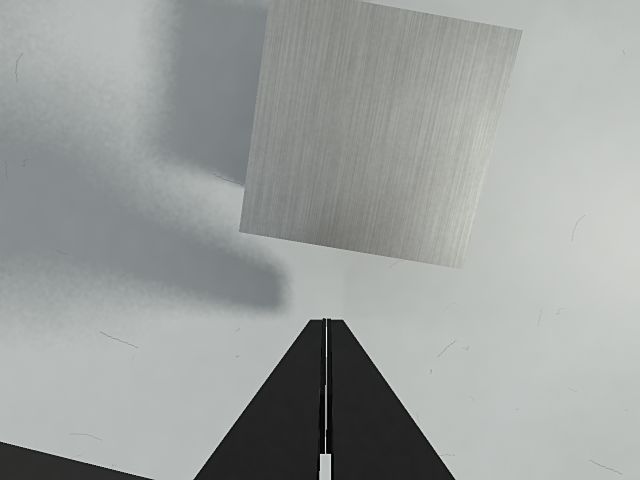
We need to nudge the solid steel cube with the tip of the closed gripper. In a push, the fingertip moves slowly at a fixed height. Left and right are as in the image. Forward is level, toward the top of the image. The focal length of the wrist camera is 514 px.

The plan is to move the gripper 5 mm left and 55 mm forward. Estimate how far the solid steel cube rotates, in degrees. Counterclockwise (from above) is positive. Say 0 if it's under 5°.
-21
